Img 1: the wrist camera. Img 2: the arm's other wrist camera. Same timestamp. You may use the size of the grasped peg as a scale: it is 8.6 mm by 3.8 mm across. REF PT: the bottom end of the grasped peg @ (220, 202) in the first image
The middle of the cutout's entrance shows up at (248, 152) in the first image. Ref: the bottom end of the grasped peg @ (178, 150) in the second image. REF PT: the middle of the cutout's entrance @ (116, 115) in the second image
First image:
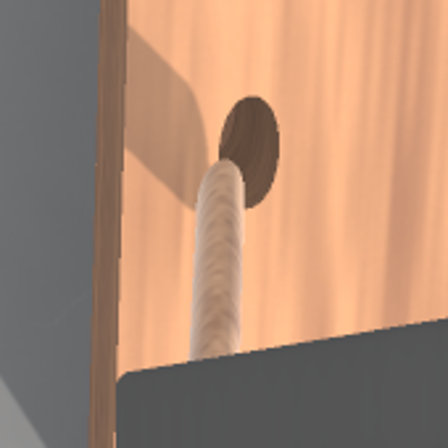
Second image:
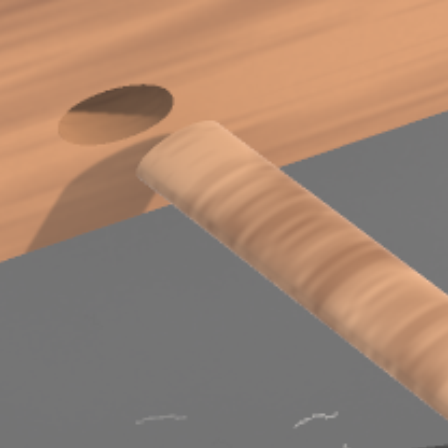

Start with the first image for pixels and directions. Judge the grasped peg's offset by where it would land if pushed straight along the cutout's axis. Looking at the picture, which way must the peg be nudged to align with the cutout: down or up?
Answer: Up
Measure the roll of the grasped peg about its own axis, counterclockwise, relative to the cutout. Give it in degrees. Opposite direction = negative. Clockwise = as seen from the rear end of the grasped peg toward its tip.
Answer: -1
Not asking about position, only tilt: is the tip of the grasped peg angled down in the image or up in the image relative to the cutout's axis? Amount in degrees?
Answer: Up, 21°
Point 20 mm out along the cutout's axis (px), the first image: (284, 193)
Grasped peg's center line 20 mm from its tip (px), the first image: (215, 334)
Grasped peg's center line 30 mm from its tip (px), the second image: (414, 330)
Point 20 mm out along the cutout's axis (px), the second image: (177, 249)
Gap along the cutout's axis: 4 mm
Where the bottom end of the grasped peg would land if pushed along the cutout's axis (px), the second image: (167, 126)
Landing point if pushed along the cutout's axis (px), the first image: (214, 195)
